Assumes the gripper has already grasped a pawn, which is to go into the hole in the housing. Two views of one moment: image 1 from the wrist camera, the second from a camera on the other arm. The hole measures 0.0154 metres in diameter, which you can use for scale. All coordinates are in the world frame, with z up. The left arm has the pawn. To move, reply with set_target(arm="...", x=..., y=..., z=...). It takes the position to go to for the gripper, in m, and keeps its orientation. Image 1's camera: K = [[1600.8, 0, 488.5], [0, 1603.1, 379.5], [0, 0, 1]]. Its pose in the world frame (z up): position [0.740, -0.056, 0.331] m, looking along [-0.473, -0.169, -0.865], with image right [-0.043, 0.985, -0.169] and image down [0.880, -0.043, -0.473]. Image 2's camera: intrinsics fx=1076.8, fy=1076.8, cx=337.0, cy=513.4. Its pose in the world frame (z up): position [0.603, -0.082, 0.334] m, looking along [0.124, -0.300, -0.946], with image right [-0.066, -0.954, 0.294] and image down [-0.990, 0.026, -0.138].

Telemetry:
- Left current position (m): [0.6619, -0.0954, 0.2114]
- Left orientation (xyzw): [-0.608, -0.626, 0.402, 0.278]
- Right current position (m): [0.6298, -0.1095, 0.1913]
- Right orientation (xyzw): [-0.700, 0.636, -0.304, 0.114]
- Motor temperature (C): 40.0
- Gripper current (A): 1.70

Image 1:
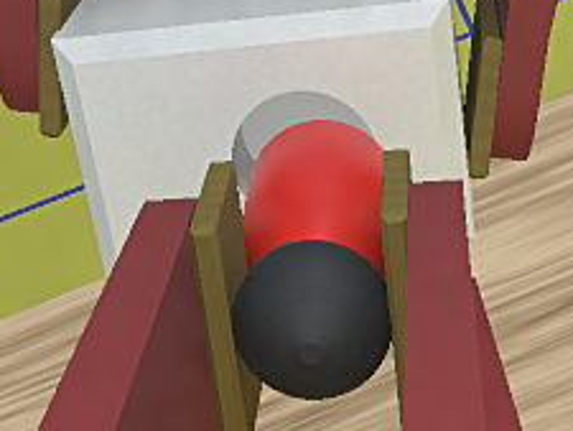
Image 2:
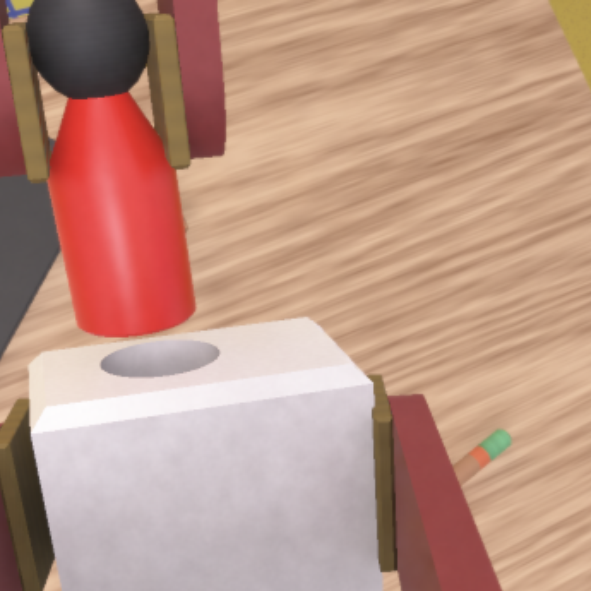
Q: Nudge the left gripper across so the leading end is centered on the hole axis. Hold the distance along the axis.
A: set_target(arm="left", x=0.6614, y=-0.0974, z=0.2128)
